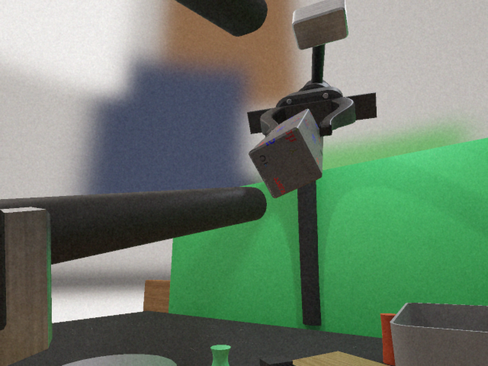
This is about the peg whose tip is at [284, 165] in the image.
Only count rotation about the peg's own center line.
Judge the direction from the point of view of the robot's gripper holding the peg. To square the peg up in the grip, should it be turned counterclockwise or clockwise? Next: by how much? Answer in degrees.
21° counterclockwise

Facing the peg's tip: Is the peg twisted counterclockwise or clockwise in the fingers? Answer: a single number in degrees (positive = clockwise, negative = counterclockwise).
-21

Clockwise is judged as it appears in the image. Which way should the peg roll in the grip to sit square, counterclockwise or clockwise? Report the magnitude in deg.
21° clockwise

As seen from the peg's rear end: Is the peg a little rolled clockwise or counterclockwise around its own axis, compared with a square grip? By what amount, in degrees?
21° clockwise
